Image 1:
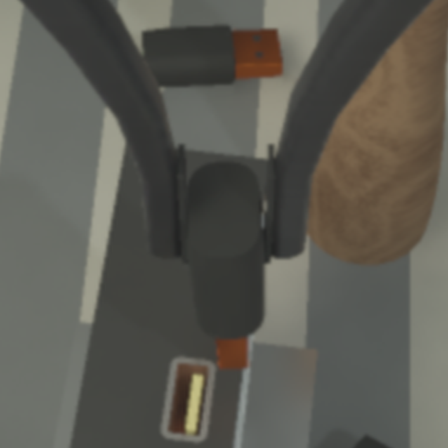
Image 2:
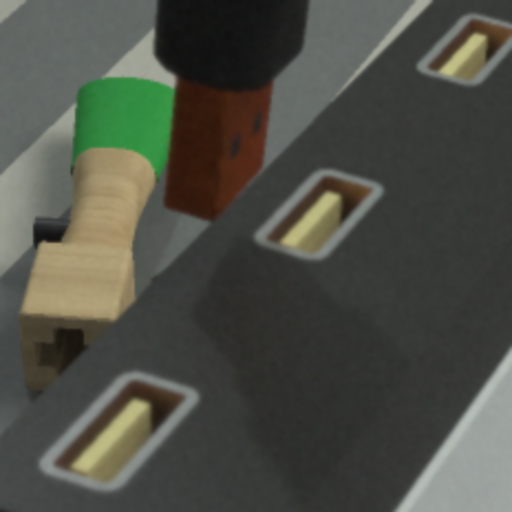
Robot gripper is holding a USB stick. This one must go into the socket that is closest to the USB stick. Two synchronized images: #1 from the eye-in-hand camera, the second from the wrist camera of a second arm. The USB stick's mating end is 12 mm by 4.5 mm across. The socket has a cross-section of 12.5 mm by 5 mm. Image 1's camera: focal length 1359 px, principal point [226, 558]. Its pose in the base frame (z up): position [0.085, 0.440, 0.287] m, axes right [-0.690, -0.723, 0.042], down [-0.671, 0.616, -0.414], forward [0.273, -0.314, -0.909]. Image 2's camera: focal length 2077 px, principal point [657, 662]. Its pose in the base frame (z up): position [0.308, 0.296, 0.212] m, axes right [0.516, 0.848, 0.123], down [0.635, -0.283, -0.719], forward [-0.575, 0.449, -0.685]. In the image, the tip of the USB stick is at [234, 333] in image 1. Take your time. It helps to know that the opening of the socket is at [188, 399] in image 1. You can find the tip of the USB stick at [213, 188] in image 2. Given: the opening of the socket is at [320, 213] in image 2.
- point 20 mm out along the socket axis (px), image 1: [191, 323]
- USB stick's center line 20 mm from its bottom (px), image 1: [228, 265]
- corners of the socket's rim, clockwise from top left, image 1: [177, 362], [209, 366], [200, 436], [166, 432]
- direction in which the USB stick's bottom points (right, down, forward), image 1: [0.05, 0.30, 0.95]
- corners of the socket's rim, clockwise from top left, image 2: [324, 174], [374, 189], [315, 255], [263, 239]
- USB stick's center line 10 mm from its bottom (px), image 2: [226, 78]
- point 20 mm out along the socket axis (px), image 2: [322, 4]
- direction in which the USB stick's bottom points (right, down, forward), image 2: [-0.23, 0.77, 0.60]
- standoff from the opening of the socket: 6 mm
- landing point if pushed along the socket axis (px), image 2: [215, 244]
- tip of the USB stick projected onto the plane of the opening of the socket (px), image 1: [232, 353]

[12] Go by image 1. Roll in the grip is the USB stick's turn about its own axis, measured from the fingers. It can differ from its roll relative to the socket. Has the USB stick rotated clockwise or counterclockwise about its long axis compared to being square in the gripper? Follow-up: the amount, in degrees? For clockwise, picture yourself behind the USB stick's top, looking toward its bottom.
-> 0°

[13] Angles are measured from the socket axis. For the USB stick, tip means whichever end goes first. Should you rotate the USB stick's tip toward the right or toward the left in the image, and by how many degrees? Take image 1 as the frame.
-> Toward the left, 5°

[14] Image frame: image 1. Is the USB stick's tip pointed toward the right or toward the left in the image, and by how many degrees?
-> Toward the right, 5°

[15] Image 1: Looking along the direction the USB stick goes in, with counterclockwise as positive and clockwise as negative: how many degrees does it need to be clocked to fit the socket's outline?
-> -6°

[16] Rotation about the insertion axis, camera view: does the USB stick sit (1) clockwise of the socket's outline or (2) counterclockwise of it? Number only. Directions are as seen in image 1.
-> 2

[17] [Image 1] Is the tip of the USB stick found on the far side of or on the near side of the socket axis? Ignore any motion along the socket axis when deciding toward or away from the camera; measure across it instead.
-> far side

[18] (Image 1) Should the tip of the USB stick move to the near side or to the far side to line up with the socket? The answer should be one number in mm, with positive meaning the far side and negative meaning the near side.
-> -9

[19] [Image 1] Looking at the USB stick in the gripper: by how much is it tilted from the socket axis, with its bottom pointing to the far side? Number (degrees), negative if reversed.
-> 7

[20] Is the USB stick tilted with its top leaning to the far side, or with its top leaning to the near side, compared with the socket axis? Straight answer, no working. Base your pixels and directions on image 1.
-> near side
